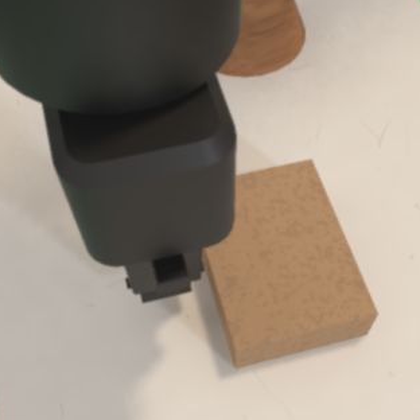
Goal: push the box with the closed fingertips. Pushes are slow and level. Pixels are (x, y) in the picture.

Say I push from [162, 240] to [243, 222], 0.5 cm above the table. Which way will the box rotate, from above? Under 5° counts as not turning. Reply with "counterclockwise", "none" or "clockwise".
clockwise
